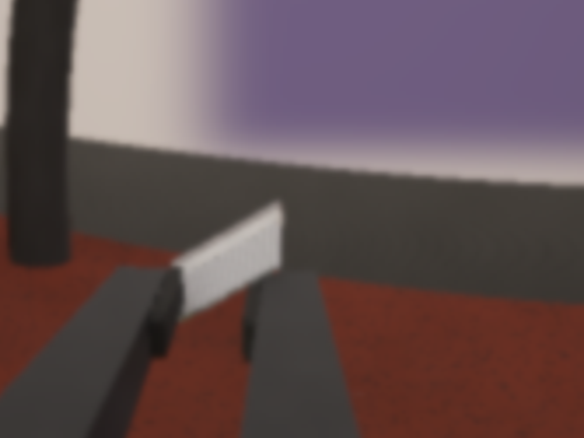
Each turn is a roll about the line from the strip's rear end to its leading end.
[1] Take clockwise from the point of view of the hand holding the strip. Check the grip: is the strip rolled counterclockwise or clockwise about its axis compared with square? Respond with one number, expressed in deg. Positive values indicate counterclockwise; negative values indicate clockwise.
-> 32
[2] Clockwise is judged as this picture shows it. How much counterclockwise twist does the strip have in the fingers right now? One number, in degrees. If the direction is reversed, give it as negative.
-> 32
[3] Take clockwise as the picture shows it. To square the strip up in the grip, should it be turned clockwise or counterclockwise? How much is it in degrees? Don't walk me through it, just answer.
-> Clockwise, 32°
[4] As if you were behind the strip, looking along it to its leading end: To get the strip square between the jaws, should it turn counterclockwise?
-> No
